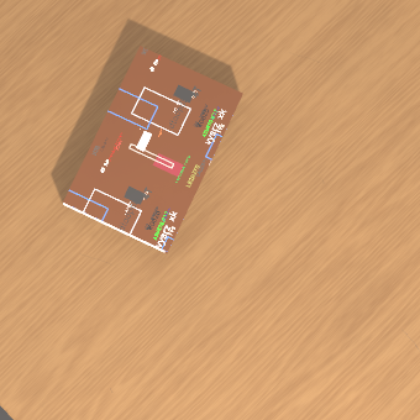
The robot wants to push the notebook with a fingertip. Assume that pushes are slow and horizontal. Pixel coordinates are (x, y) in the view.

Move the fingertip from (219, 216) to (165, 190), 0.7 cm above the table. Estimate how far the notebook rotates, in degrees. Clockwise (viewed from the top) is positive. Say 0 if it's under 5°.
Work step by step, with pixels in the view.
In the view, it goes mostly left.
The center of mass is at (153, 149).
The push's line passes below the center of mass.
Pushing left, below the center of mass, turns it clockwise.
Answer: 14
